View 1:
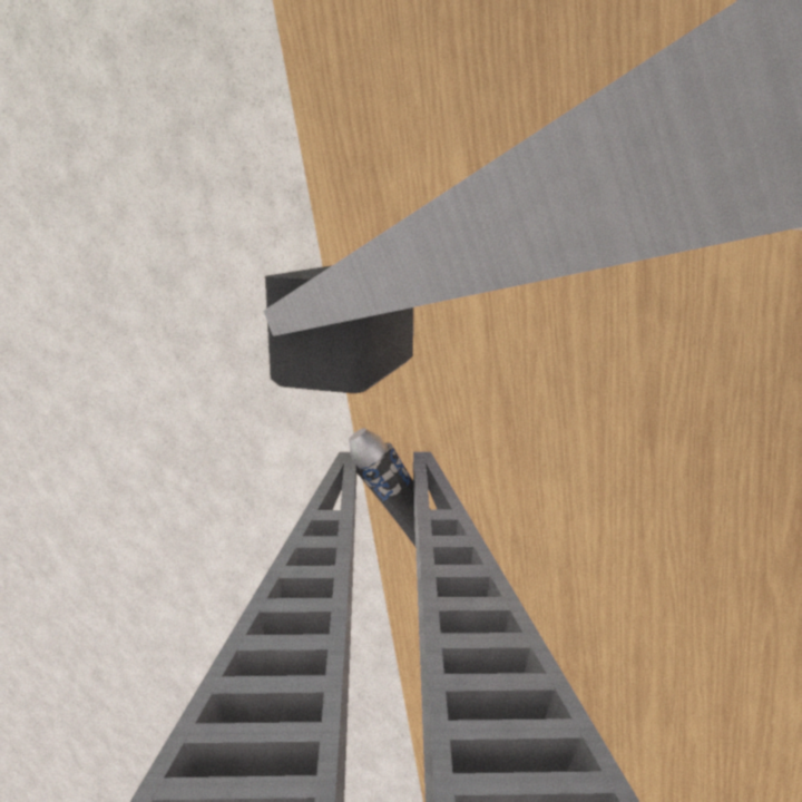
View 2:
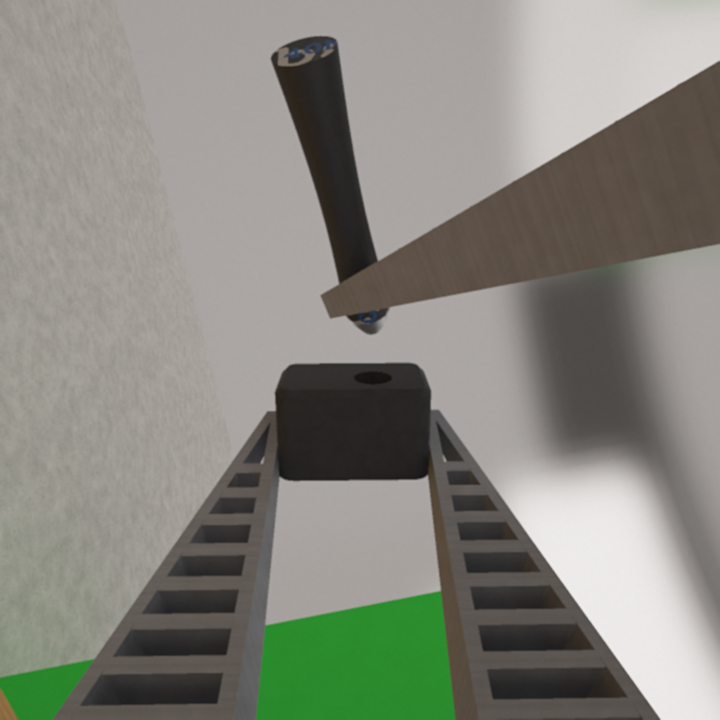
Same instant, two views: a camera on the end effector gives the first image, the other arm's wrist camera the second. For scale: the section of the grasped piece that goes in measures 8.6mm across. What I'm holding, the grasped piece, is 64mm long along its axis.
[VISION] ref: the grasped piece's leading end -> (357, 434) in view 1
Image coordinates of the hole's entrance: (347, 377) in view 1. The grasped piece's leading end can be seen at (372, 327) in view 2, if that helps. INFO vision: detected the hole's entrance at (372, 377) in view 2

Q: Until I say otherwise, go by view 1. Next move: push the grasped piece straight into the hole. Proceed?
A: No. Swing the grasped piece's rear end 33 degrees left, pivoting on its tip. Move the grasped piece 2 mm left and 1 mm away from the camera. Then slide it straight in.
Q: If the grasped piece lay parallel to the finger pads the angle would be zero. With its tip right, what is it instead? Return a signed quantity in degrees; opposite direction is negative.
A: -33
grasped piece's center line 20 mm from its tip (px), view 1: (402, 498)
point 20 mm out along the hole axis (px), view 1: (348, 458)
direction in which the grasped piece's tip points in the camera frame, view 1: [-0.53, -0.80, -0.26]
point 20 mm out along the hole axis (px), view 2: (373, 299)
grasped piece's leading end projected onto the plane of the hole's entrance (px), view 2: (372, 380)
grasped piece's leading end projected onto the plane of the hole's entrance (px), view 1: (356, 378)
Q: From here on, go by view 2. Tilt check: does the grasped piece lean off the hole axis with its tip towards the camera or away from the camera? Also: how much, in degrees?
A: away, 31 degrees
